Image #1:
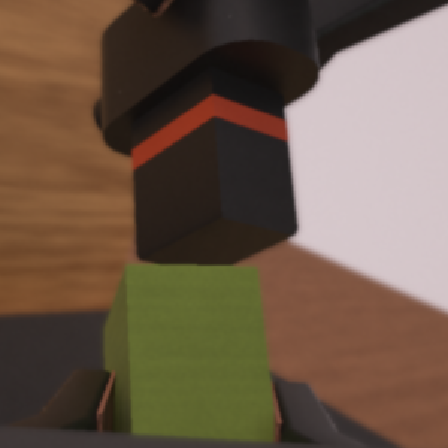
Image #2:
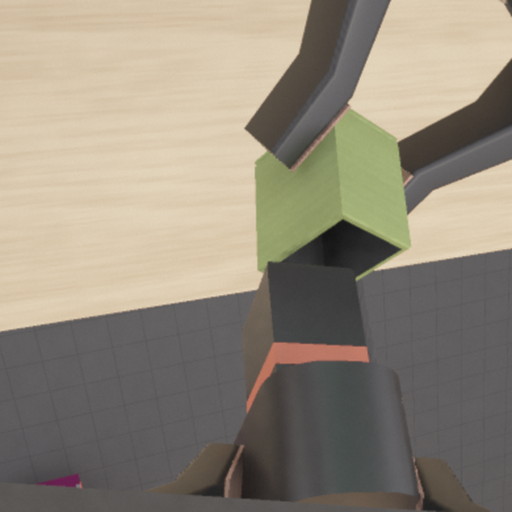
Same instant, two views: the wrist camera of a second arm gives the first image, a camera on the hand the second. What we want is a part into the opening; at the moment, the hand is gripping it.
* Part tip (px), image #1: (216, 248)
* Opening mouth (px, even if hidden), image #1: (175, 298)
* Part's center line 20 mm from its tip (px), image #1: (208, 144)
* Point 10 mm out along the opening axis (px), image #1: (171, 241)
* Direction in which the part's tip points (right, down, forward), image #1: [0.07, 0.92, -0.39]
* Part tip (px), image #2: (295, 297)
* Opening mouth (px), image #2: (333, 260)
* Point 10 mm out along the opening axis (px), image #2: (337, 301)
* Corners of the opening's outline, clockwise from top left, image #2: (266, 271), (342, 218), (402, 249), (326, 296)
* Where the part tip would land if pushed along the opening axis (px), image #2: (293, 253)
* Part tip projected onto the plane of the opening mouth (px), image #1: (221, 306)

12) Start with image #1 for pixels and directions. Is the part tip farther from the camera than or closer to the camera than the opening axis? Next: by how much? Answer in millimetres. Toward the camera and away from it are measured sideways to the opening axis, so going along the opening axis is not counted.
5.2 mm farther

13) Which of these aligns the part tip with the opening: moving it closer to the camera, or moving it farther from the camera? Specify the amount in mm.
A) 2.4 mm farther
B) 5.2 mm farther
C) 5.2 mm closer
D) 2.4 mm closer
C

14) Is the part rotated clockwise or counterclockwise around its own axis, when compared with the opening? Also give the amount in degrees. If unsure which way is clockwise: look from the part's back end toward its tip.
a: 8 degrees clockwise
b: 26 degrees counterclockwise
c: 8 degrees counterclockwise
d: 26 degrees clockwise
b

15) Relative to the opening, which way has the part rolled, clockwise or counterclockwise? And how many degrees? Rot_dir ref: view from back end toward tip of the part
26 degrees counterclockwise

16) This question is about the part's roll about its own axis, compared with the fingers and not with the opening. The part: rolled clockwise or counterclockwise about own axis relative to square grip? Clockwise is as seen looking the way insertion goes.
Clockwise

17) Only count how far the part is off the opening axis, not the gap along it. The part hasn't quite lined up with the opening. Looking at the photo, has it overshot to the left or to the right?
It has overshot to the right.

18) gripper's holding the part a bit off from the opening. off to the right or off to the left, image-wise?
to the right

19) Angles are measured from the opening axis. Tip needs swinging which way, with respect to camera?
Toward the camera.

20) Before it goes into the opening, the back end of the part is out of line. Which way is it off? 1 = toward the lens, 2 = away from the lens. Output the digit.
1

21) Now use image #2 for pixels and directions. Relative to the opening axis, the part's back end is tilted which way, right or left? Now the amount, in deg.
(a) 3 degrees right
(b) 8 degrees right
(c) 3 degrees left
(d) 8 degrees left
a

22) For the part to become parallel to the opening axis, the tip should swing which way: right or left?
Right

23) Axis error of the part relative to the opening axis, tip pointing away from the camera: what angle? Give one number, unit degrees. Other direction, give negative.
3

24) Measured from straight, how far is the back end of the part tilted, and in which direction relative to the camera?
3°, toward the camera
